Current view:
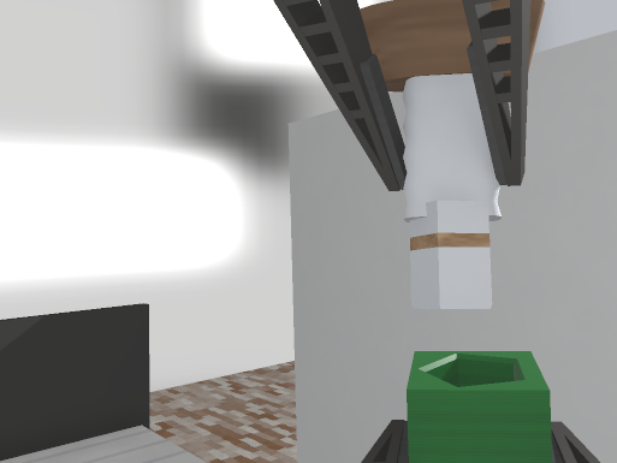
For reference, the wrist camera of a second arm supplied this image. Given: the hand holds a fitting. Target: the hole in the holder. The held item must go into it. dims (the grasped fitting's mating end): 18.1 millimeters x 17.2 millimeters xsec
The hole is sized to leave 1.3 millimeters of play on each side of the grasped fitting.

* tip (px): (455,308)
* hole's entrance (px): (474,368)
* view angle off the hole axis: 72.5 degrees
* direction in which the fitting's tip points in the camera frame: [0.01, 0.98, -0.19]
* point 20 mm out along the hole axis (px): (471,277)
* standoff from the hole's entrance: 13.5 mm
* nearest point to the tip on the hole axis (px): (472,306)
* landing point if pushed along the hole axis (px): (457,370)
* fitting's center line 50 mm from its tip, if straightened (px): (447,77)
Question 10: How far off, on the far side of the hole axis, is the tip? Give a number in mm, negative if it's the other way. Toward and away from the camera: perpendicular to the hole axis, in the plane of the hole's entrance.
-1.6
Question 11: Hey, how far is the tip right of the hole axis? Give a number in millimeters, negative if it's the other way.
-3.7
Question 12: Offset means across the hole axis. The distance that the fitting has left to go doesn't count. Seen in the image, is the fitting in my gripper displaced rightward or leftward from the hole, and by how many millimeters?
Leftward, 3.7 mm
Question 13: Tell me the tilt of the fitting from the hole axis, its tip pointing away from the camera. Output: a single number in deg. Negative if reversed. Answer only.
-10.8
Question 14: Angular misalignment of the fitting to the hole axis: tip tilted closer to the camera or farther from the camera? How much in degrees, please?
closer, 10.8 degrees
